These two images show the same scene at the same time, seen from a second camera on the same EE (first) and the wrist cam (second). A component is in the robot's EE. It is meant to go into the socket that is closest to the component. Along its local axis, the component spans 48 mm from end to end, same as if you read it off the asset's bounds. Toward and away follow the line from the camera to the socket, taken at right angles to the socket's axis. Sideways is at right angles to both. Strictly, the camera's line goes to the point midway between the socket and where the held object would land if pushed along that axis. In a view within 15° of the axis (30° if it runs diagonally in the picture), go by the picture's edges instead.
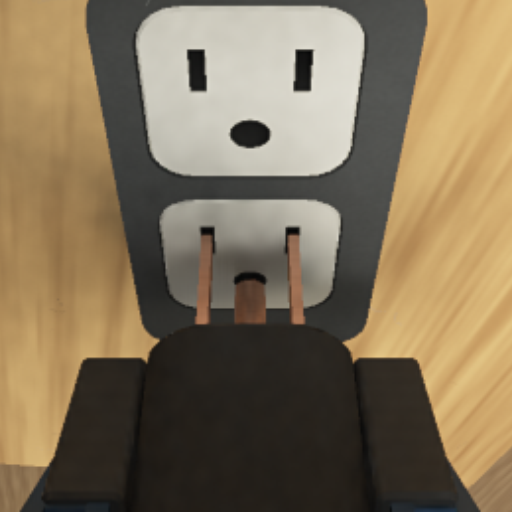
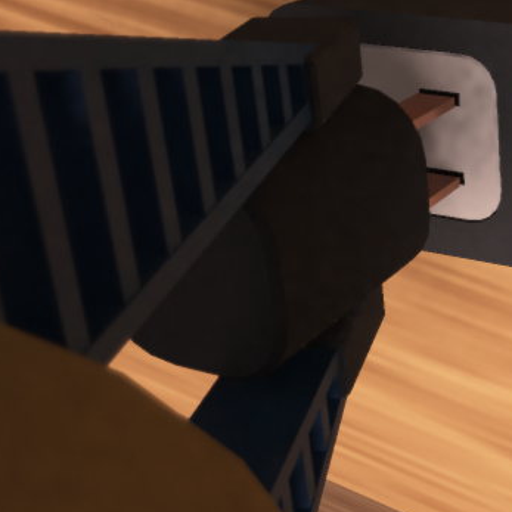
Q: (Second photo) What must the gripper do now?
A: It's lined up and straight, so slide it straight in.
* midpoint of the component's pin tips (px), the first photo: x=250, y=264
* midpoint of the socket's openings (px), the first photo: x=250, y=259
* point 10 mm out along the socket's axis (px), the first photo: x=250, y=321
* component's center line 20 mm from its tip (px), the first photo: x=250, y=399
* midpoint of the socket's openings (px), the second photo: x=412, y=133
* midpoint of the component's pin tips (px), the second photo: x=410, y=135
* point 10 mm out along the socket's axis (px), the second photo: x=375, y=155
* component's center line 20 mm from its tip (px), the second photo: x=330, y=182
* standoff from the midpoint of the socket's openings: 1.0 mm
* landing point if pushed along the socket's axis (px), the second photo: x=414, y=133
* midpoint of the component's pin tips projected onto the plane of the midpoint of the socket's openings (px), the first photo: x=250, y=258
